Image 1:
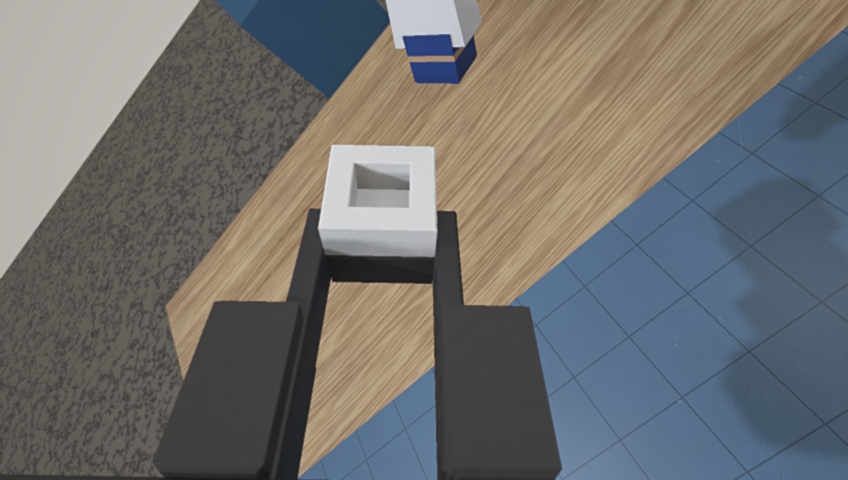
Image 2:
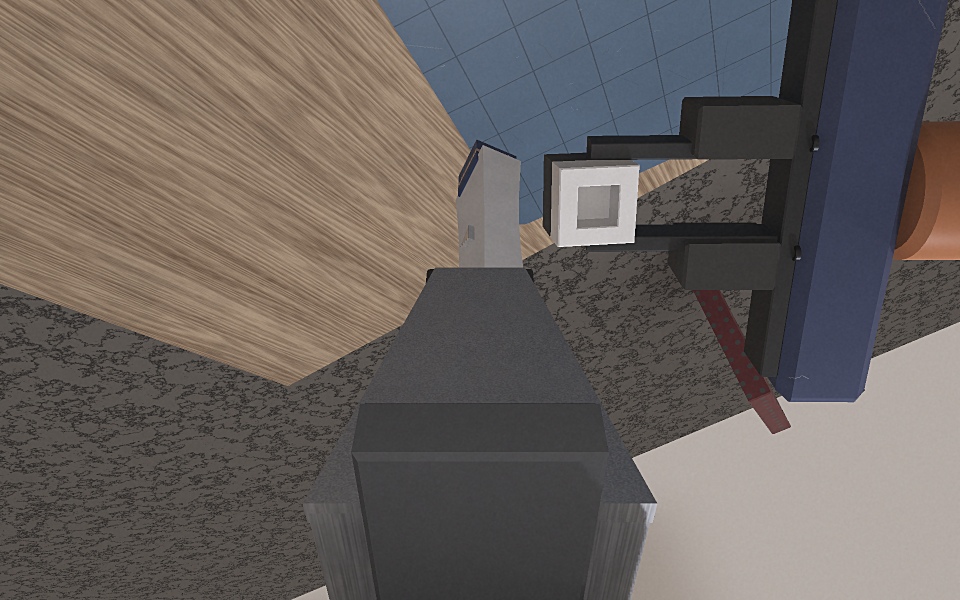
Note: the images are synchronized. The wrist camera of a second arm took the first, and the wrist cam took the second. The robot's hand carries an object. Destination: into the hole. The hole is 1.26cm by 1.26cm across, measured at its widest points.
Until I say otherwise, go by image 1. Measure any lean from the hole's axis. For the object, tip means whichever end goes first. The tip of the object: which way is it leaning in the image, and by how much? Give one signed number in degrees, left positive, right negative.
-16°
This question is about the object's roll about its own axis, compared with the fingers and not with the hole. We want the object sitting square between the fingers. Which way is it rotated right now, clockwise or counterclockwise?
Right now it's rotated clockwise, by 25°.
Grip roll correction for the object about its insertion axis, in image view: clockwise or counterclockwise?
counterclockwise
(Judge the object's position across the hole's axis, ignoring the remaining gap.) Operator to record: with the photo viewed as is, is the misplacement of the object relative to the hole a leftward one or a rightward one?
Rightward
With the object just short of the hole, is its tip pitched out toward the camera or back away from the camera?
Out toward the camera
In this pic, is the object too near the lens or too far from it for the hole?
Too far
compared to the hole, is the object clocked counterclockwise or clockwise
clockwise
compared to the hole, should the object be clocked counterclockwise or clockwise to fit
counterclockwise
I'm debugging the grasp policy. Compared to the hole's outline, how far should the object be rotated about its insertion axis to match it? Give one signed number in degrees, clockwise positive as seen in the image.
-25°
